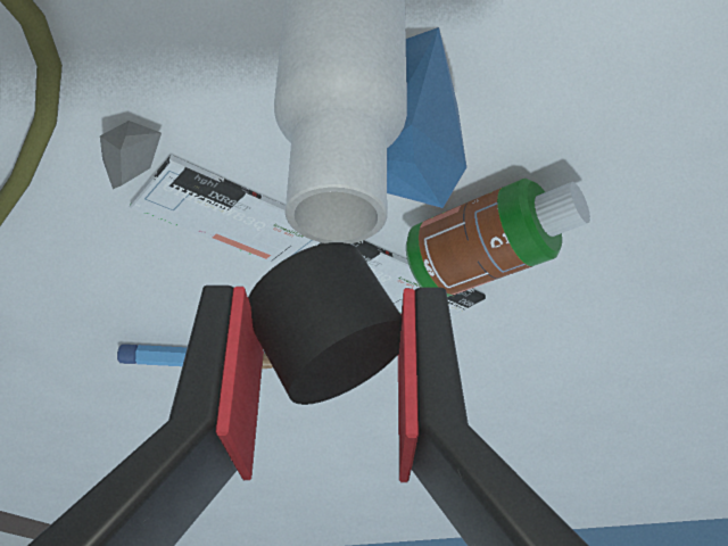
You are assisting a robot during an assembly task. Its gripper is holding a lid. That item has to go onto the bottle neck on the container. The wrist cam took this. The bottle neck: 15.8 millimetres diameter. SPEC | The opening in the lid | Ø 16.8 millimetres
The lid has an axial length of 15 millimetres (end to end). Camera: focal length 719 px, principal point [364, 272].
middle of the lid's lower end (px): [303, 285]
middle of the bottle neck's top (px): [336, 217]
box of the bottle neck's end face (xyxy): [284, 186, 386, 245]
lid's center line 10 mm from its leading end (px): [333, 335]
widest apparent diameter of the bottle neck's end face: 102 px
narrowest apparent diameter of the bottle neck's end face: 59 px
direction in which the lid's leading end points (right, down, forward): [-0.49, -0.75, 0.44]
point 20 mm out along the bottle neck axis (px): [331, 333]
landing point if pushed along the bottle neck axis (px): [306, 239]
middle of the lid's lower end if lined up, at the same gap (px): [334, 264]
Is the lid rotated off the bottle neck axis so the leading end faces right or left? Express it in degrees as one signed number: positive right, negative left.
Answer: -30
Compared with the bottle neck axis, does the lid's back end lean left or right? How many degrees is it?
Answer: 30° right
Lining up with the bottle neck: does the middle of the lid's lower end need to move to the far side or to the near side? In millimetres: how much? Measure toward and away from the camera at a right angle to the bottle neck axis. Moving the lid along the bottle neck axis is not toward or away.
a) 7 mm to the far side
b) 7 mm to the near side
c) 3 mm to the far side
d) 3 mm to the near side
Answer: b
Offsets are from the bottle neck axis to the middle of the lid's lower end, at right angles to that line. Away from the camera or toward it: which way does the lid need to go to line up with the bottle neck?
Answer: toward
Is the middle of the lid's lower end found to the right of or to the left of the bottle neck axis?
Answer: left
